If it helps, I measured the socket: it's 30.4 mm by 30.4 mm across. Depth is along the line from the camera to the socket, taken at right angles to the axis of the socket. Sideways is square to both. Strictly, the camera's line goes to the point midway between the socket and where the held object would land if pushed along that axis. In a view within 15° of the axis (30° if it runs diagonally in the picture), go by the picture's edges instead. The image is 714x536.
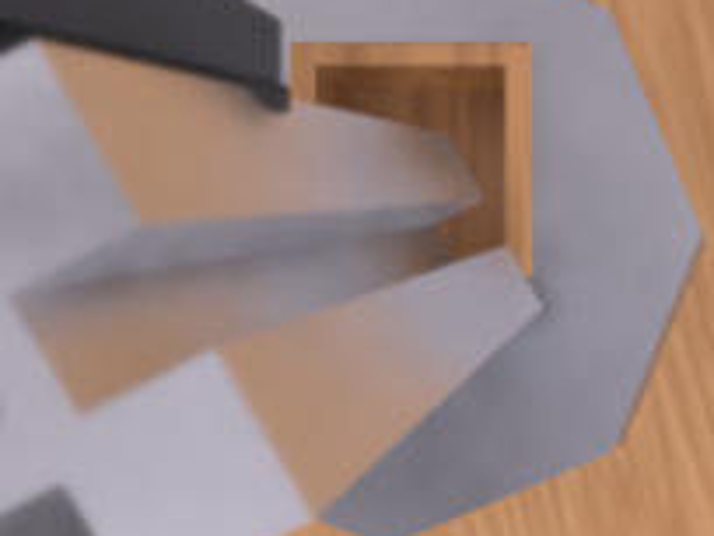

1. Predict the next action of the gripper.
Tilt the held beam's rear end 6 deg toward the top of the picture and 6 deg to the far side, pivoting on its tip. Roll it 27 deg clockwise, as seen from its rear end. Move the held beam 15.1 mm toward the top of the picture and 9.3 mm to the far side. Then slide it straight in.
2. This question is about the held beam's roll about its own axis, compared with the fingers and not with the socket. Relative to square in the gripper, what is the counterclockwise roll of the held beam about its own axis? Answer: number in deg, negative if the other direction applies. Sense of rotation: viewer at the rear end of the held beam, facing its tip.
27
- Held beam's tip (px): [409, 266]
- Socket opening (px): [410, 159]
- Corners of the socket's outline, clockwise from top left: [314, 64], [505, 65], [505, 254], [313, 254]
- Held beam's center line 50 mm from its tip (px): [324, 292]
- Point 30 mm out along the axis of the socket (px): [356, 124]
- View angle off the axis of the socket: 16 deg
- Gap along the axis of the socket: 6.7 mm
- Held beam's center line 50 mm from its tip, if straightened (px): [304, 231]
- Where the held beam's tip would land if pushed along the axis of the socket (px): [419, 269]
